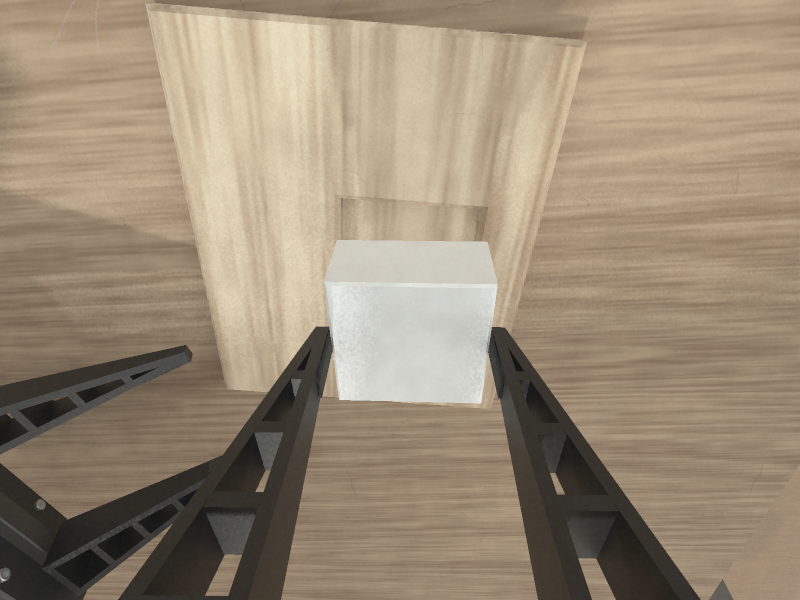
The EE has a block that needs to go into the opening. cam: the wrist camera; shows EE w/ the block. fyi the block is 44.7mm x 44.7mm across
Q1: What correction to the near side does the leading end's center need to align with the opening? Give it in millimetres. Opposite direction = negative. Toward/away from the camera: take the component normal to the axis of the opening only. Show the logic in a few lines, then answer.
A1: Leading end at [411, 300], opening at [405, 267]
Gap along the axis ≈ 31.2 mm
Pushed straight in, it lands at [413, 255]
Its miss has a component of 12.7 px to the near side
Scale that way ≈ 2.26 px/mm
Offset = 12.7 / 2.26 = 5.6 mm
Final answer: -5.6

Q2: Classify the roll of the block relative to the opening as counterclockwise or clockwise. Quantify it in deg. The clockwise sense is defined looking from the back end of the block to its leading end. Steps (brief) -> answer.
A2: Across its leading end, its midline runs from [346, 299] to [477, 301]
Matched to the opening, that would run from [345, 295] to [477, 305]
So it's rolled about 4° counterclockwise
Final answer: 4 degrees counterclockwise
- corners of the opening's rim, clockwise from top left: [340, 200], [481, 211], [461, 324], [341, 315]
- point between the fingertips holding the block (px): [410, 334]
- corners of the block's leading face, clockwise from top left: [340, 241], [484, 242], [472, 350], [351, 348]
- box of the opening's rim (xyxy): [340, 200, 481, 324]
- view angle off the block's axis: 36 degrees
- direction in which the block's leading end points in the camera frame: [0.04, -0.59, 0.81]
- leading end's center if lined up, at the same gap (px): [403, 314]
